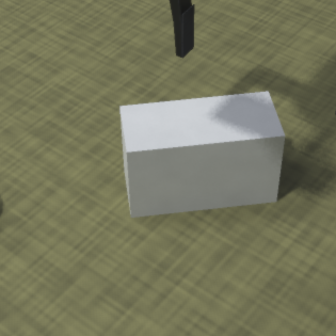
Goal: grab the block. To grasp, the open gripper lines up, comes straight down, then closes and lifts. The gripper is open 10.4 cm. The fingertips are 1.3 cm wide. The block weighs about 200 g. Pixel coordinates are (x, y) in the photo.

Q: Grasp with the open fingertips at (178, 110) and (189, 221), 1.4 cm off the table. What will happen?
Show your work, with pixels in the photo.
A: Way in: clear.
The fingers overlap it by 4.3 cm from their tips.
Width at the pads: 4.2 cm
Once gripped, the pads press on it head-on.
Weight: about 200 g
Center of mass: (199, 154), 0.9 cm horizontally from the middle of where it's gripped
The pads can hold that.
Answer: It's held firmly, and lifts cleanly.
